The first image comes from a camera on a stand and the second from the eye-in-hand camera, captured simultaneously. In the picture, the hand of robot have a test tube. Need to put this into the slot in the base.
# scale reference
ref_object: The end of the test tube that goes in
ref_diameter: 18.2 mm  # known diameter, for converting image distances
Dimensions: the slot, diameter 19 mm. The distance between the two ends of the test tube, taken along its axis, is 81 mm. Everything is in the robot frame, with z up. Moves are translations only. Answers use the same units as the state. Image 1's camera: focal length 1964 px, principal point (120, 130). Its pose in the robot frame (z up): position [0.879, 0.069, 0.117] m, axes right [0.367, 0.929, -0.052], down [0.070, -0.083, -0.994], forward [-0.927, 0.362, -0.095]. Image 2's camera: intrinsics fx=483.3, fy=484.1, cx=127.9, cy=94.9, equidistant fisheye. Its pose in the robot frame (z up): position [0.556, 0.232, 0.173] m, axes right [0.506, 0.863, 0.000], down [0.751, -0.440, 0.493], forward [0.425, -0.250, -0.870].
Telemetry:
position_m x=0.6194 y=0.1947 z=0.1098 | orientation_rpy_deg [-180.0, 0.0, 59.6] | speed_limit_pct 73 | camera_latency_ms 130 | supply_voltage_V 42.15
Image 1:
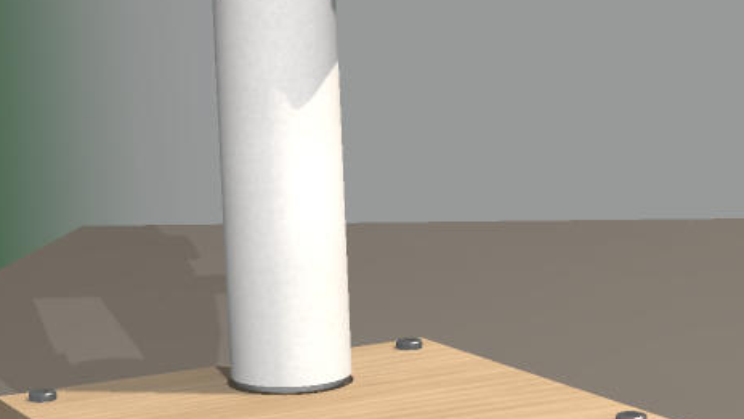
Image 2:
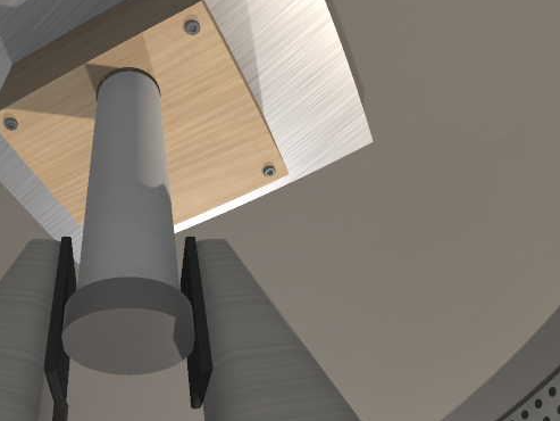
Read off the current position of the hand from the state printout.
x=0.6194 y=0.1947 z=0.1098
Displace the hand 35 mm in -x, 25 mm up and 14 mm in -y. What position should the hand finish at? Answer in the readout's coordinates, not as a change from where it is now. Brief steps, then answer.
Now at x=0.6194 y=0.1947 z=0.1098
Move by x=-0.0350 y=-0.0140 z=0.0250
x: 0.6194 - 0.0350 = 0.5844
y: 0.1947 - 0.0140 = 0.1807
z: 0.1098 + 0.0250 = 0.1348
Answer: x=0.5844 y=0.1807 z=0.1348
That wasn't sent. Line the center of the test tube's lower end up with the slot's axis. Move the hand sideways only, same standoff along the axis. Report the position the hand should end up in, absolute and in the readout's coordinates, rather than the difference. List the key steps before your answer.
Now at x=0.6194 y=0.1947 z=0.1098
Move by x=-0.0004 y=0.0000 z=0.0000
x: 0.6194 - 0.0004 = 0.6190
y: 0.1947 + 0.0000 = 0.1947
z: 0.1098 + 0.0000 = 0.1098
Answer: x=0.6190 y=0.1947 z=0.1098
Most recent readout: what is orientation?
[-180.0, 0.0, 59.6]
